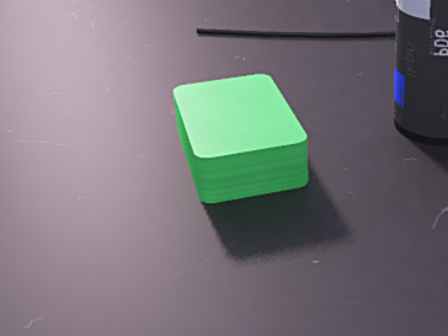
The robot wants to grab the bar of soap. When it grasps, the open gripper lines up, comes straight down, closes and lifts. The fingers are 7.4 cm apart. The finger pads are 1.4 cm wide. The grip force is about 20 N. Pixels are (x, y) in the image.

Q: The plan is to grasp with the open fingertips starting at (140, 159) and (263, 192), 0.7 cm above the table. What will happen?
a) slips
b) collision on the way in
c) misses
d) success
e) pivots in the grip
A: a
